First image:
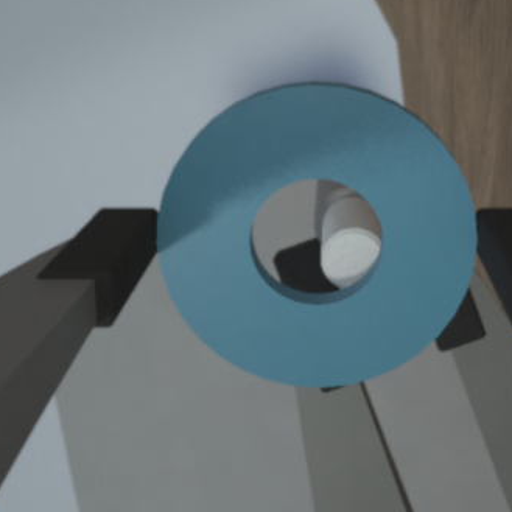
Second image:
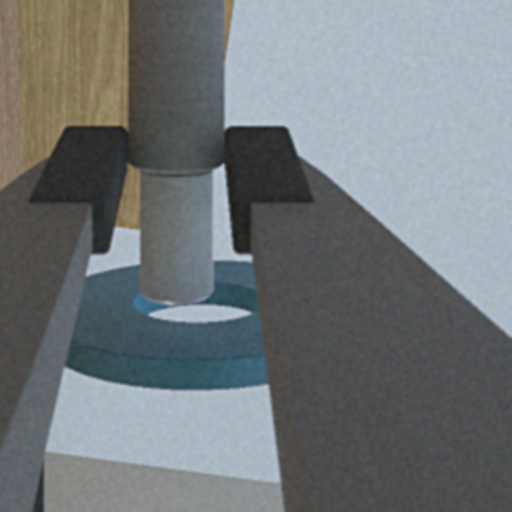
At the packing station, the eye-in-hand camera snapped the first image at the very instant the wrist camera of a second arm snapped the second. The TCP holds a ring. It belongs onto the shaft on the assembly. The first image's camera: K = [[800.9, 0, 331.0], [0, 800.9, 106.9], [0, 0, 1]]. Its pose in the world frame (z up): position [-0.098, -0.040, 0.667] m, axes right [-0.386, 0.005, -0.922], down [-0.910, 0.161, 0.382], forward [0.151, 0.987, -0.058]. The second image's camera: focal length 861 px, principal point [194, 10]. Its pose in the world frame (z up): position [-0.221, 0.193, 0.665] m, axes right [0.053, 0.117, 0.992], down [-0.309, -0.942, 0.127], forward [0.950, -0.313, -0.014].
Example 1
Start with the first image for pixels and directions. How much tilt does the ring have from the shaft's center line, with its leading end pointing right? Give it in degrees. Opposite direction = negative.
0

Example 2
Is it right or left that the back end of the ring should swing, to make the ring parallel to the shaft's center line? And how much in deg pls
0°

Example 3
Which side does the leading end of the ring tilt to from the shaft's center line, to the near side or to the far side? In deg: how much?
Near side, 2°

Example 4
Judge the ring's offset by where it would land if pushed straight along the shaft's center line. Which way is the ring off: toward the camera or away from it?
Toward the camera, 7 mm.

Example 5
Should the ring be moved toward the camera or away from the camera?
away from the camera
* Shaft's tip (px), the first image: [354, 261]
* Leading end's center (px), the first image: [317, 233]
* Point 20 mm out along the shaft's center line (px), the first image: [357, 308]
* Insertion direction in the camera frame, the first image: [0.00, -0.18, 0.98]
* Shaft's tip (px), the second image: [176, 294]
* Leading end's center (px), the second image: [199, 300]
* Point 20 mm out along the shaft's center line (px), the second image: [176, 418]
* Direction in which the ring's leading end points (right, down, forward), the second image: [-0.02, -1.00, 0.03]
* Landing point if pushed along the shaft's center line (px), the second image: [199, 277]
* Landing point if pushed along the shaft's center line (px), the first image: [317, 226]

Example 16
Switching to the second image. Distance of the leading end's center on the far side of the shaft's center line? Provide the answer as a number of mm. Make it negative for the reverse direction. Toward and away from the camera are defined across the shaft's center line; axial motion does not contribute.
8

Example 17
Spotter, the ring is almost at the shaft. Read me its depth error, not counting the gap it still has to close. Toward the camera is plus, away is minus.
-8 mm
